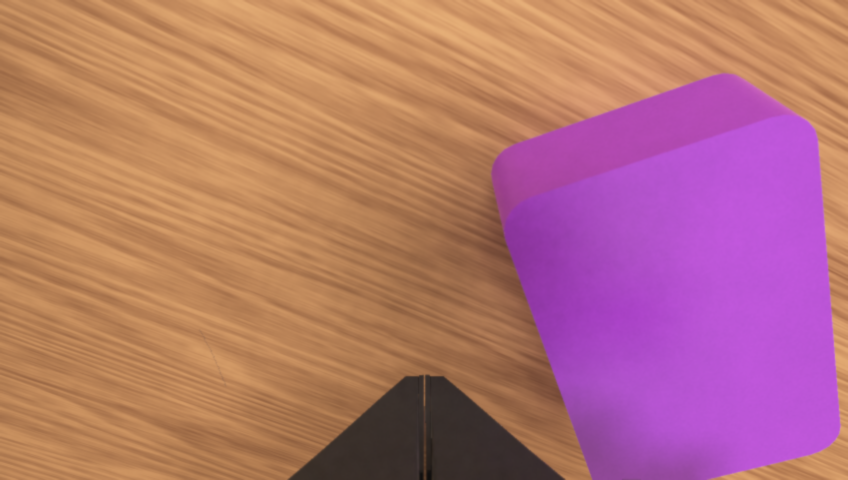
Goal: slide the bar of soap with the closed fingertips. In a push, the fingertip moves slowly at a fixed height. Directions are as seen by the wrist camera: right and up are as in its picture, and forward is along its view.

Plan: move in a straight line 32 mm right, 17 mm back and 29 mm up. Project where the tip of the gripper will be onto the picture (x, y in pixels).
(573, 261)

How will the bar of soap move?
It slides, and turns clockwise by about 25° (seen from above).
